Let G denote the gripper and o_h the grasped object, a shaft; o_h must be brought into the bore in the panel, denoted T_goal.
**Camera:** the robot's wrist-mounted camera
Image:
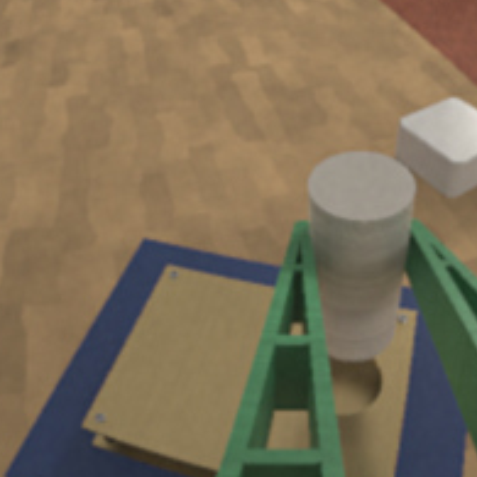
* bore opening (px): (341, 378)
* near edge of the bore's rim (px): (335, 414)
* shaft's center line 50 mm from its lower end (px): (360, 213)
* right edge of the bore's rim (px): (382, 383)
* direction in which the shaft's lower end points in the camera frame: [0.05, 0.85, 0.52]
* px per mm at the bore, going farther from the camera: 2.3
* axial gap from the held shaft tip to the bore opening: 37.3 mm
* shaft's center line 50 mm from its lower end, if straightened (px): (368, 214)
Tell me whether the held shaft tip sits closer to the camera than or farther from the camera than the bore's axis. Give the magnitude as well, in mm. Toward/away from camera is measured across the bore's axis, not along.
closer, 2.1 mm
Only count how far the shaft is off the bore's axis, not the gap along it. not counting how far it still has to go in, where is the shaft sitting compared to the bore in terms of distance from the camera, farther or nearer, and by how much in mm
nearer, 2.1 mm
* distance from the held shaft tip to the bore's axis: 2.5 mm
